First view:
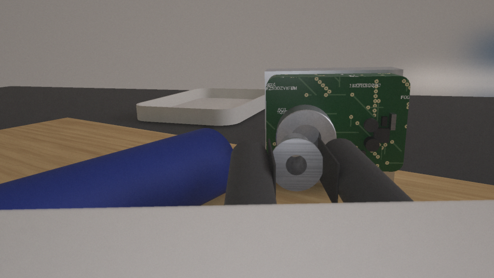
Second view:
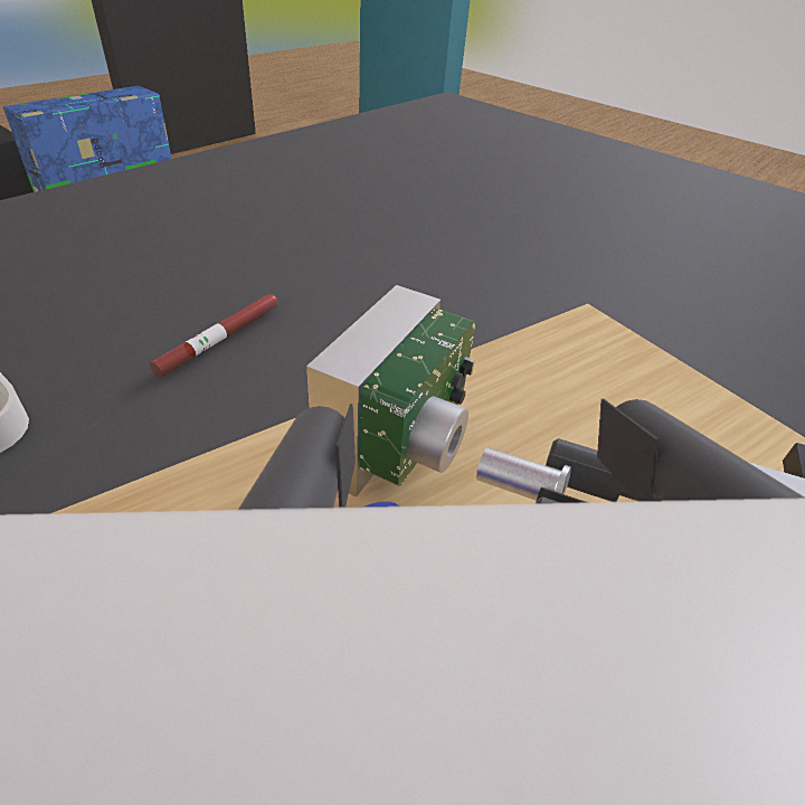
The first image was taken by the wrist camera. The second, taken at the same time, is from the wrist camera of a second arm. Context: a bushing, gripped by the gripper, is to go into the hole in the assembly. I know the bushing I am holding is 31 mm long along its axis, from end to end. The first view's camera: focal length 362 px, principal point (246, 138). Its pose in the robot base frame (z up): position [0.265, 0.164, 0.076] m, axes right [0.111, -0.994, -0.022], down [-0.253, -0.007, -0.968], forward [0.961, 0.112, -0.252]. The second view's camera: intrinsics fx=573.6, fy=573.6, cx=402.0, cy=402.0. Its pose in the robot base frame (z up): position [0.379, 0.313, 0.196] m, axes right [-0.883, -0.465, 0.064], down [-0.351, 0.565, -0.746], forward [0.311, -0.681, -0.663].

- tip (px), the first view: (294, 148)
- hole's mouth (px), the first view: (305, 139)
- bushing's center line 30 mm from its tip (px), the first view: (296, 164)
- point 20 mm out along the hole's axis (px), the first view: (308, 152)
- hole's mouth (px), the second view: (454, 441)
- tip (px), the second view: (483, 463)
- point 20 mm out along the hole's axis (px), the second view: (501, 460)
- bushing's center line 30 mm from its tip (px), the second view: (559, 489)
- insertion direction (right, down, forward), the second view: [-0.88, -0.35, 0.31]
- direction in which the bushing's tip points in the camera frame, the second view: [-0.88, -0.27, 0.38]
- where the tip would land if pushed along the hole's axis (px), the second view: (449, 449)
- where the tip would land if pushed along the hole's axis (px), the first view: (294, 140)

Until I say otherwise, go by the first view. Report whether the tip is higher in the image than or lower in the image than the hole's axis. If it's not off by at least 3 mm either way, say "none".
none

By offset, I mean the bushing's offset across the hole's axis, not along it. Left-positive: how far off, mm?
5.2 mm

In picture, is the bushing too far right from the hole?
No

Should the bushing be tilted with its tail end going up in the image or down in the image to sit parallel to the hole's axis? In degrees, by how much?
down, 6°

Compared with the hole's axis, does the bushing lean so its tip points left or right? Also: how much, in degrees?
0°

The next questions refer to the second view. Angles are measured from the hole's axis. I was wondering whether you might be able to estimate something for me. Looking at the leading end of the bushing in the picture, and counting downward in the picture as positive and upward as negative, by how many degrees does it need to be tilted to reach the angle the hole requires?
-4°
